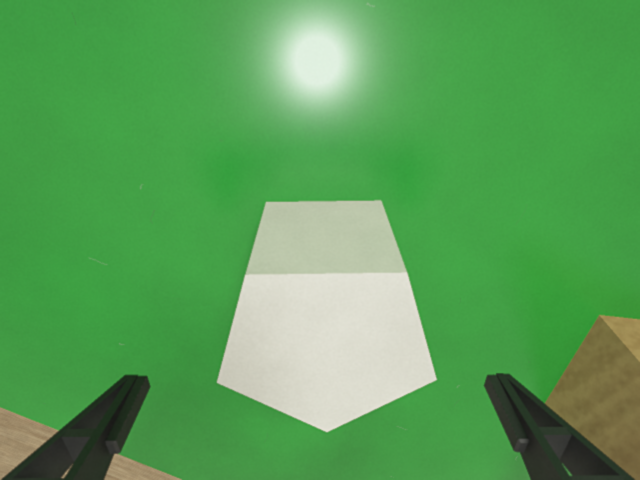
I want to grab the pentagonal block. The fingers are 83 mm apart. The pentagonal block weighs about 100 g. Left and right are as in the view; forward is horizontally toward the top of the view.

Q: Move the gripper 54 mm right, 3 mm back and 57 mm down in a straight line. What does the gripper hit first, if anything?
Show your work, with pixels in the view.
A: Path of the gripper's tip: (317, 379) to (459, 265)
Height above the table: 54 mm to -3 mm
After 24 mm, a finger hits the pentagonal block at (224, 357).
Answer: The pentagonal block
